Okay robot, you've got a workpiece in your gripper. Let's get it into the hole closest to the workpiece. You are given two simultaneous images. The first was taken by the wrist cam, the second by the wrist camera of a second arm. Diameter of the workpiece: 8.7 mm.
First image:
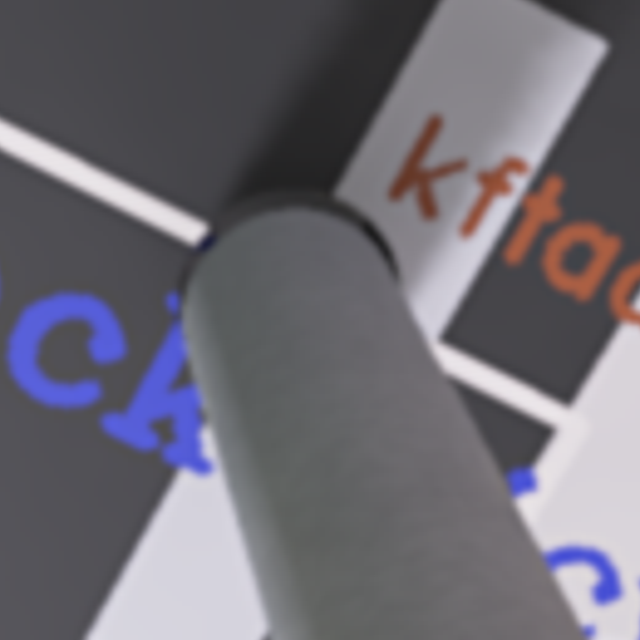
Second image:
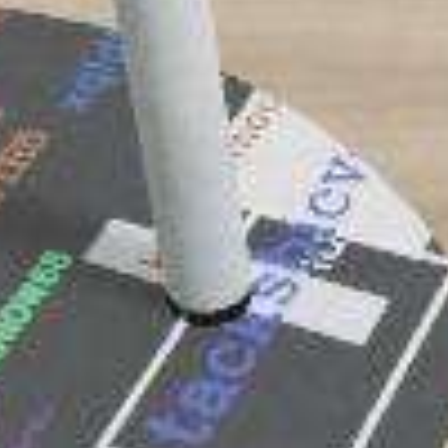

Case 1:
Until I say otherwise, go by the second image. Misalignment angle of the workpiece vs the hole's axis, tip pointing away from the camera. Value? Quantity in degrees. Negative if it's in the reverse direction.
-1

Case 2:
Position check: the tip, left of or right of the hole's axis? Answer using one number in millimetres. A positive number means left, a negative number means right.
0

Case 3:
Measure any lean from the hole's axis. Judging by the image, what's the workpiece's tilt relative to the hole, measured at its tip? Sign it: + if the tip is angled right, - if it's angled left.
3°

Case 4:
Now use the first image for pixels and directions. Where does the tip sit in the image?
x=290, y=318

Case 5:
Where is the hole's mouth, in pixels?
x=289, y=300

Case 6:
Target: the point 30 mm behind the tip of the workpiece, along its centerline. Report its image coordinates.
x=391, y=564

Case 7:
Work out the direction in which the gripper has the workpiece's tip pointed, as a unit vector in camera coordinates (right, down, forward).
[-0.04, -0.46, 0.89]

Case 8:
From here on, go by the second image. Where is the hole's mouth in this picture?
x=209, y=294

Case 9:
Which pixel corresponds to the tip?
x=208, y=280

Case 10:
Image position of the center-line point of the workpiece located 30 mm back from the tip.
x=170, y=52

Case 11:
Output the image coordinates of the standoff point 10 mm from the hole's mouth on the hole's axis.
x=202, y=223

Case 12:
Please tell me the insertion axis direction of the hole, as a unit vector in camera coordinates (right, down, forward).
[0.12, 0.80, 0.59]

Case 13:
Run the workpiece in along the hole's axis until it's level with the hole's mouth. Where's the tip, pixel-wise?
x=210, y=295

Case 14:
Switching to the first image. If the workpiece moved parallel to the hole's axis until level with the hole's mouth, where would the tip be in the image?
x=285, y=302

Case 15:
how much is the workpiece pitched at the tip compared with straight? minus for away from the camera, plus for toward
-2°

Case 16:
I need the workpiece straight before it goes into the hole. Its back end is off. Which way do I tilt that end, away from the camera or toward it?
Away from the camera.

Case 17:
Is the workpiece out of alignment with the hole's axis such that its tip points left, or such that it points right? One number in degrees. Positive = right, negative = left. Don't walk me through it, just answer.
-1
